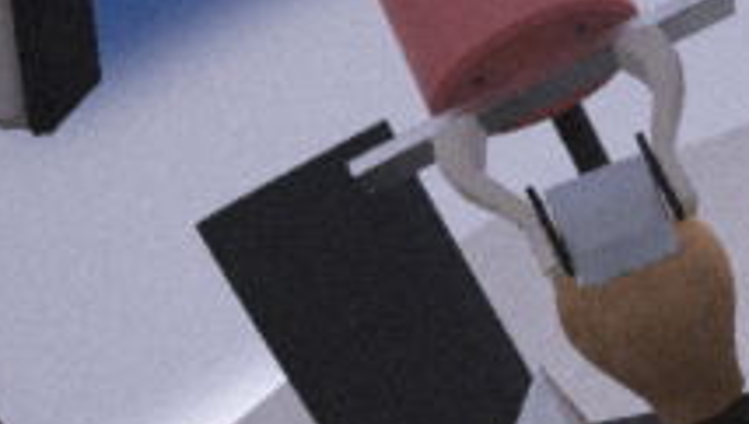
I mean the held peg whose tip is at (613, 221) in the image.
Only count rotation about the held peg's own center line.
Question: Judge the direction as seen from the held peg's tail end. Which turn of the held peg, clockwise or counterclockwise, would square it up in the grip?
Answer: Clockwise
